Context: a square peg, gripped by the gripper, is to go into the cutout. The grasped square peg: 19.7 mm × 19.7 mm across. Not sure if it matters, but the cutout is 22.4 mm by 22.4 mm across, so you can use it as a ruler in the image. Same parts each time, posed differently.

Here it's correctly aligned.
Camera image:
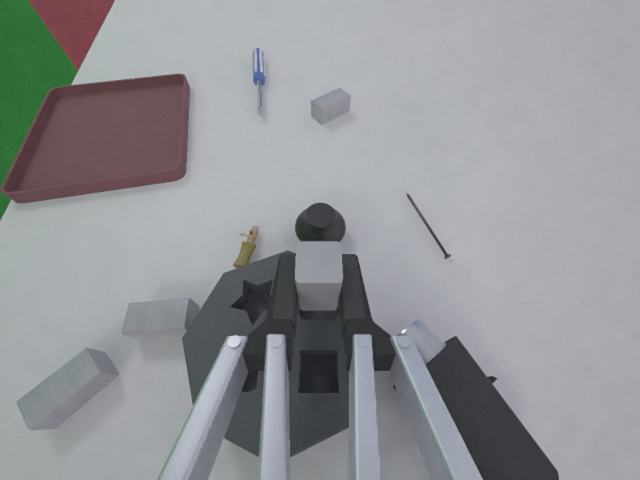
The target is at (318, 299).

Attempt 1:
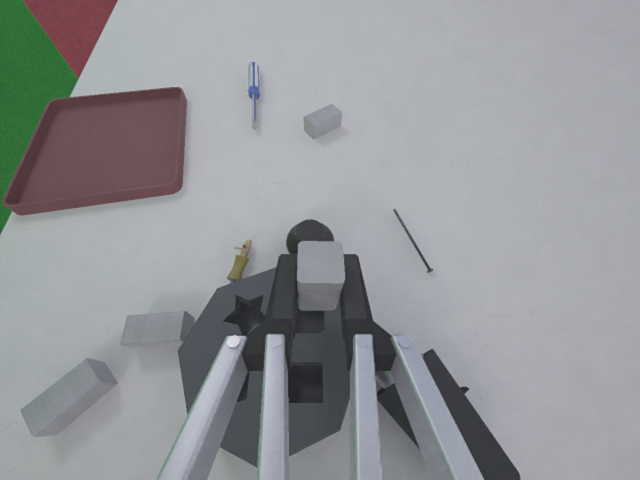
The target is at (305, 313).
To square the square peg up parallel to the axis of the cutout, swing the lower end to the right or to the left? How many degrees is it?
right, 2 deg
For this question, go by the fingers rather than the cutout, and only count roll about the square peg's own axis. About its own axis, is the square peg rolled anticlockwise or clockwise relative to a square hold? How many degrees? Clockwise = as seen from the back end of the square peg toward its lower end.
anticlockwise, 1 deg
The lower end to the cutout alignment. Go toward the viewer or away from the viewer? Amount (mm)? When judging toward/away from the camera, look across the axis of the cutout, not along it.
toward, 3.7 mm
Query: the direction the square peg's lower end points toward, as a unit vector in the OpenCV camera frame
[-0.04, 0.52, 0.85]
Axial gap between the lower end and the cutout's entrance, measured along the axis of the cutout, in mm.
26.5 mm

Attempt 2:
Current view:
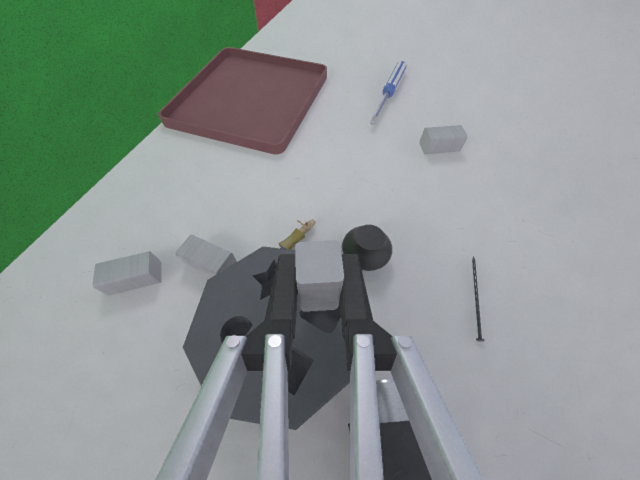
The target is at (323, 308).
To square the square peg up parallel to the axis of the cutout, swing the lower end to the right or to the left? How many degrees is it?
0 deg
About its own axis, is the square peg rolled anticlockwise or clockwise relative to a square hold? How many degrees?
anticlockwise, 4 deg
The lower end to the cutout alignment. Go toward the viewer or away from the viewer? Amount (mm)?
toward, 2.0 mm
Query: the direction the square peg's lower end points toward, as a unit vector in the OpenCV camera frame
[0.00, 0.52, 0.85]
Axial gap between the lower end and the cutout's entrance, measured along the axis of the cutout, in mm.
21.3 mm

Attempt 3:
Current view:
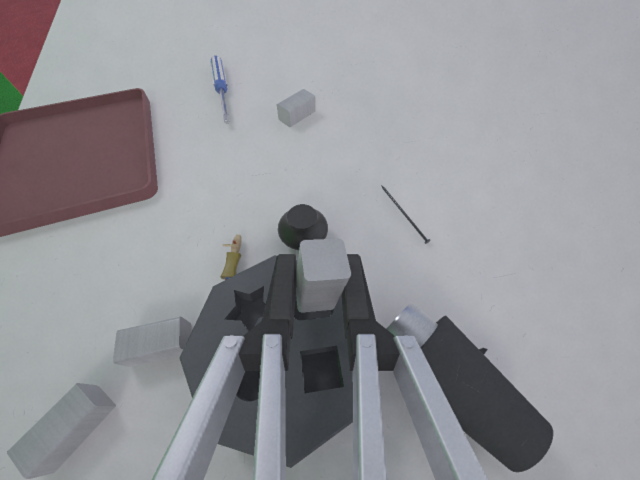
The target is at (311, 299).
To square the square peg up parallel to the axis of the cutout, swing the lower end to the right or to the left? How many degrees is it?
right, 8 deg
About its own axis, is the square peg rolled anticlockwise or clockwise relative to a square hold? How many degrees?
anticlockwise, 8 deg
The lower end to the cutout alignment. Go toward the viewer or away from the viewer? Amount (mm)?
away, 1.6 mm
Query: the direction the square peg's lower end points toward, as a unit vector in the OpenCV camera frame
[-0.13, 0.55, 0.82]
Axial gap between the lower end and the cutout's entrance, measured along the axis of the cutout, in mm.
13.6 mm

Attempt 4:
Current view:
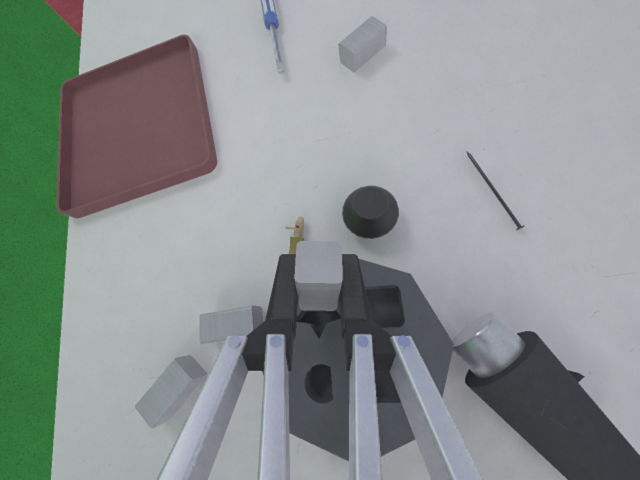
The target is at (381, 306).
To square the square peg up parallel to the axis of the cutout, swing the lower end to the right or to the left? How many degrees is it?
right, 9 deg
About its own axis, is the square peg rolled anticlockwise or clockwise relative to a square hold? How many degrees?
clockwise, 1 deg
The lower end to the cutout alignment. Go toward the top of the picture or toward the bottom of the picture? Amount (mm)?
down, 7.1 mm
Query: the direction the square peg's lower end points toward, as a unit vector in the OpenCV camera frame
[0.00, 0.52, 0.86]
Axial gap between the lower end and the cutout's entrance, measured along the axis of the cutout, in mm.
Unclear when looking along the axis: probably 0 to 16 mm. A side view would help.
